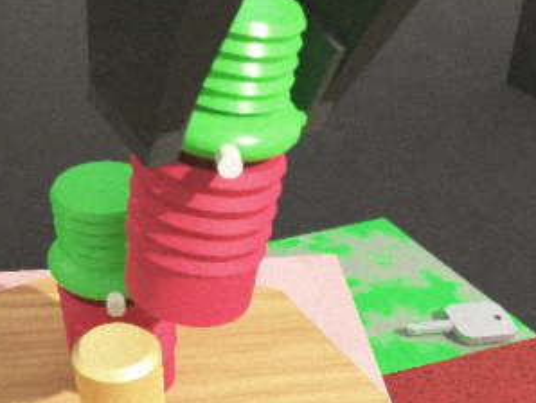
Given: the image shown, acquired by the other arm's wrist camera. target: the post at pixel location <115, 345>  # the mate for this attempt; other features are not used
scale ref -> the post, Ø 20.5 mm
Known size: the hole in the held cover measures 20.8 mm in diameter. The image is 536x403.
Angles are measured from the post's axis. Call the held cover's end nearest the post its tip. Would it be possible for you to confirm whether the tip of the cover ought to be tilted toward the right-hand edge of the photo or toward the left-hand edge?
It ought to be tilted toward the right-hand edge.
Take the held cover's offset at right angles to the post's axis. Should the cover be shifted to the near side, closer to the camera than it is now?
Yes
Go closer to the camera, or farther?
Closer.
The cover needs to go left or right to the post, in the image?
Left
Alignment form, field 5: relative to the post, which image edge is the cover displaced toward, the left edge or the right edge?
Right edge
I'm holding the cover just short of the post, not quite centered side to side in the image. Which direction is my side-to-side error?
Rightward.
